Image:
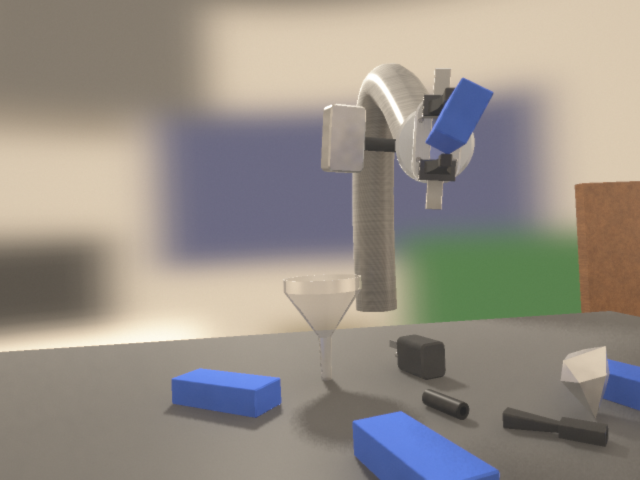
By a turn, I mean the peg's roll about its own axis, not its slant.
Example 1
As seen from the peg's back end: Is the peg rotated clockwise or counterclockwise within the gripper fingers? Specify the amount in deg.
counterclockwise, 25°

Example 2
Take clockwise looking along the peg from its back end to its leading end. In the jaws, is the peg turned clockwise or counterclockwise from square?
counterclockwise

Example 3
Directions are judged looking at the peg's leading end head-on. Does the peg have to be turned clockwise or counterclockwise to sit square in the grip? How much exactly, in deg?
counterclockwise, 25°

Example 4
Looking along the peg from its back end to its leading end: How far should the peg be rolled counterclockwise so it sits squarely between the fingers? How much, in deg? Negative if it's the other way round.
-25
